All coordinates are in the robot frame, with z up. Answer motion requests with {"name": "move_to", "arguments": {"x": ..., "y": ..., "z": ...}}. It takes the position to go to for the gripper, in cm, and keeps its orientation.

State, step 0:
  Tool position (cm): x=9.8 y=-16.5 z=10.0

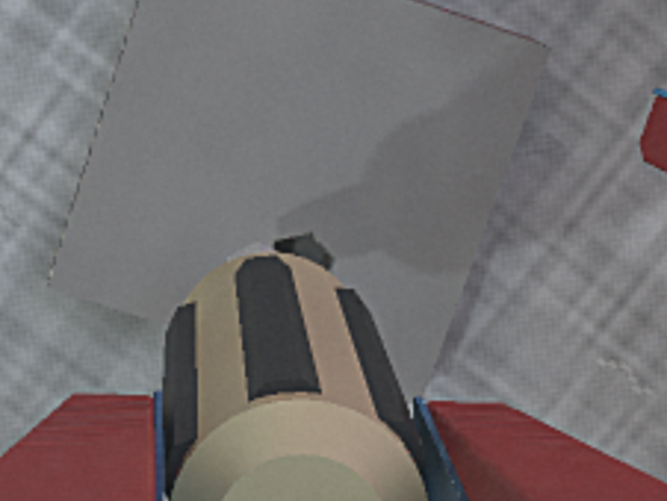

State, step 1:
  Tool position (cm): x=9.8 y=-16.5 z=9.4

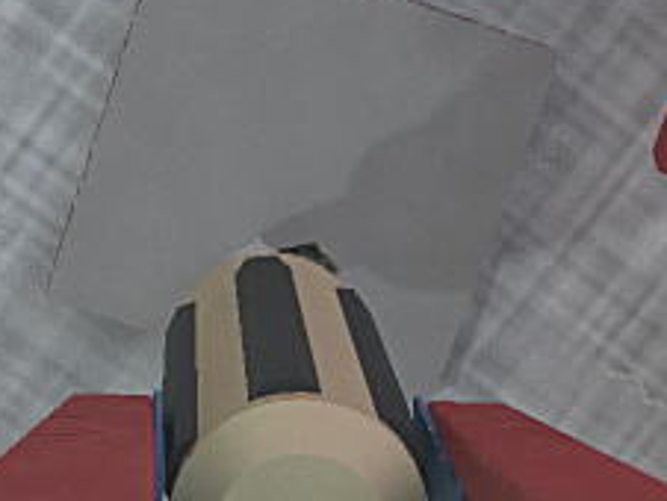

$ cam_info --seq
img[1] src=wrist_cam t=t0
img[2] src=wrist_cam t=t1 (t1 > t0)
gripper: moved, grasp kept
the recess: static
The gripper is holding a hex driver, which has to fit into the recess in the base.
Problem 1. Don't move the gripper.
{"name": "move_to", "arguments": {"x": 9.8, "y": -16.5, "z": 9.4}}

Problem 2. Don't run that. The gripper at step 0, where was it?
x=9.8 y=-16.5 z=10.0
